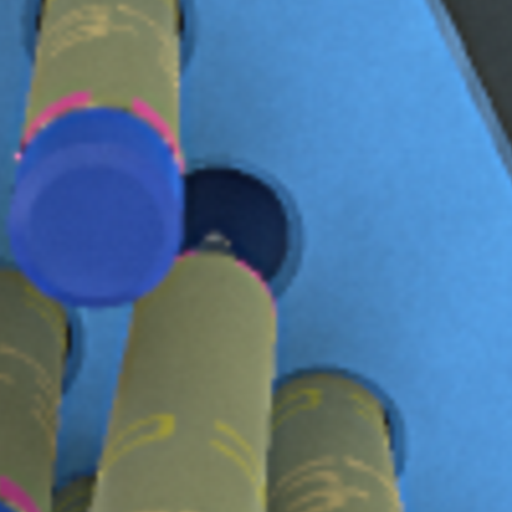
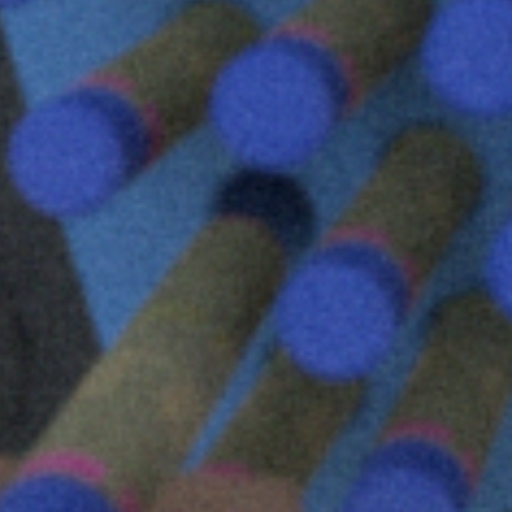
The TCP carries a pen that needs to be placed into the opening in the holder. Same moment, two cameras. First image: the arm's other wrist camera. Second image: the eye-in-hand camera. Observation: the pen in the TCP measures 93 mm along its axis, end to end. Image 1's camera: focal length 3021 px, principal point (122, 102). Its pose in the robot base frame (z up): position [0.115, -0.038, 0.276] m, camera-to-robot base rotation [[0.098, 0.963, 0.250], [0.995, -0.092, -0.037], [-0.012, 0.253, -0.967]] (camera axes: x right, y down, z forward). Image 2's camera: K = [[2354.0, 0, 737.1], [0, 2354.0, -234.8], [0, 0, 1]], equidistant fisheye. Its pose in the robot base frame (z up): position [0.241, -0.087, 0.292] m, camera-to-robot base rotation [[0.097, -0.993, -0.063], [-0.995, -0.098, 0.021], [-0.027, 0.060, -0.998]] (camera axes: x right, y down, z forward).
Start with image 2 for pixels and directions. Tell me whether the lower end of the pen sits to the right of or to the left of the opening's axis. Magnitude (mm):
right, 0.2 mm

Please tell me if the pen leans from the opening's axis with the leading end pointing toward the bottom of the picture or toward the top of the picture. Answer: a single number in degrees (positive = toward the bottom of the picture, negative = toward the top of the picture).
0

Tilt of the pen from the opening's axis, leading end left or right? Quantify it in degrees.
left, 4°

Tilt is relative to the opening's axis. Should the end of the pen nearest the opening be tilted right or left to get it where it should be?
right
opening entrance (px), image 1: (218, 239)
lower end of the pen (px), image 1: (215, 239)
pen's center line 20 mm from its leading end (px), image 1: (201, 336)
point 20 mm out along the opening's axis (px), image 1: (223, 332)
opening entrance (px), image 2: (263, 220)
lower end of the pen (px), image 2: (264, 221)
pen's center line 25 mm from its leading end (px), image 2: (219, 290)
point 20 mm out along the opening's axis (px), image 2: (214, 274)
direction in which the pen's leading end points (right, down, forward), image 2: [-0.04, -0.06, 1.00]
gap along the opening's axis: 0.2 mm
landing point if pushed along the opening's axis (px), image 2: (265, 221)
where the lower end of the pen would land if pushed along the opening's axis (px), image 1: (215, 239)
